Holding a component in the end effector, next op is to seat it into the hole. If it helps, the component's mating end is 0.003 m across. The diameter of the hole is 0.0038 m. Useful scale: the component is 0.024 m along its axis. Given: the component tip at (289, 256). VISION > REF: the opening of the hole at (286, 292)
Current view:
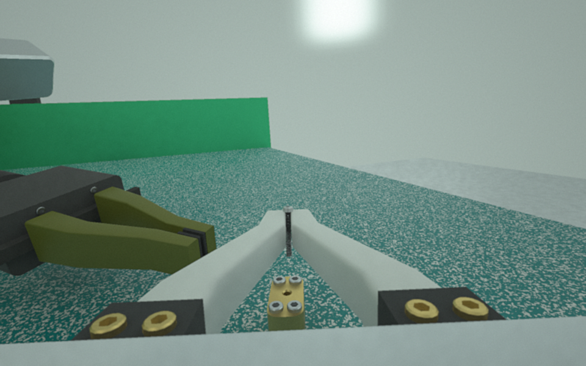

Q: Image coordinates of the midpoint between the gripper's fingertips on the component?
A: (288, 220)

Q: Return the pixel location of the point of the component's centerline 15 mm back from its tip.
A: (288, 225)

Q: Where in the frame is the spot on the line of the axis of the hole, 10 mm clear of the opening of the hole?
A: (285, 274)

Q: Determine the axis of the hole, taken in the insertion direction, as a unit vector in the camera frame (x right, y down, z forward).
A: [0.05, 0.98, 0.22]

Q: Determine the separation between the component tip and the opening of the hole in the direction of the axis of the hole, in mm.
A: 22.2

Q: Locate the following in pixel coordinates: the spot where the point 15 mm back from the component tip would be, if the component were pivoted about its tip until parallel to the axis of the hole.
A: (287, 226)

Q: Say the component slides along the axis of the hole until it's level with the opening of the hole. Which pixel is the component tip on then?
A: (291, 297)

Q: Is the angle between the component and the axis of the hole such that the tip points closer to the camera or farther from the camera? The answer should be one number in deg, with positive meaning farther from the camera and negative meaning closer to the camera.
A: -6

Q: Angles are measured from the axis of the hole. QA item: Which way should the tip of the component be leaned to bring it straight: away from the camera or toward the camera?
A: The tip should be leaned 6° away from the camera.

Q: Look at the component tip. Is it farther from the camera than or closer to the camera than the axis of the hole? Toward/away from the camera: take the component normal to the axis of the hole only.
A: closer

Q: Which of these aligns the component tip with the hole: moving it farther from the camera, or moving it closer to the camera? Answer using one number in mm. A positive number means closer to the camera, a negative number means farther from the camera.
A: -4.6
